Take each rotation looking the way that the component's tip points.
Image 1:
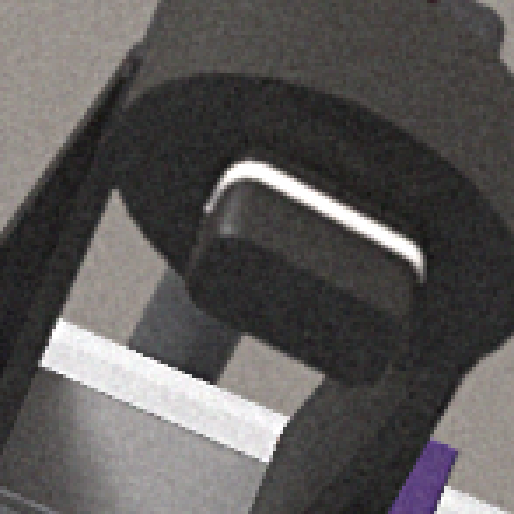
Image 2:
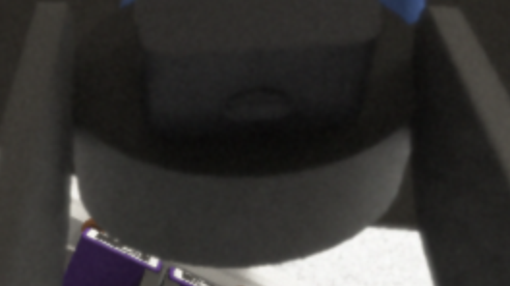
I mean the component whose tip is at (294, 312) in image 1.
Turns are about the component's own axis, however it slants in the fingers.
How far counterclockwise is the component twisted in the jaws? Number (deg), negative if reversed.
5
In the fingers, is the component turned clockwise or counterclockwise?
Counterclockwise
